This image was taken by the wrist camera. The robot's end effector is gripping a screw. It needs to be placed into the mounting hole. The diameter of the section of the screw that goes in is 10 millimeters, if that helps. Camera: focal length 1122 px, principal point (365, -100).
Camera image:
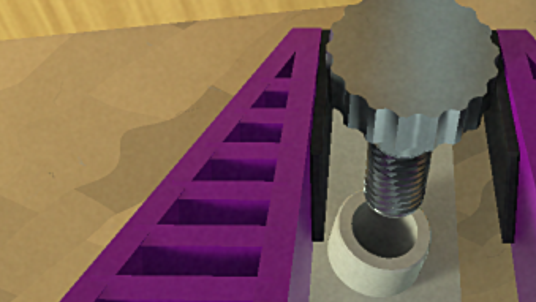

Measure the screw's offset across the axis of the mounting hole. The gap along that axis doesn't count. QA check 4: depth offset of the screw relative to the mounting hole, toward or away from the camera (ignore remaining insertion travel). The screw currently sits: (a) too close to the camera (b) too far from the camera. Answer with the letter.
a
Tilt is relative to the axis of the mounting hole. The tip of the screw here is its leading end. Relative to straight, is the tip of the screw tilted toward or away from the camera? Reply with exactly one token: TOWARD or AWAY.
AWAY
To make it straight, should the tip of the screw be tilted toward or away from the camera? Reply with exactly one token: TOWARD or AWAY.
TOWARD
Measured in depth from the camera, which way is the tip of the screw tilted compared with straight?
Away from the camera
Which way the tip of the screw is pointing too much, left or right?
It points too much to the right.
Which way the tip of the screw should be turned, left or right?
It should be turned to the left.
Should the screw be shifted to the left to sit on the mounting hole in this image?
No
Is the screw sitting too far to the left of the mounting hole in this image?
Yes
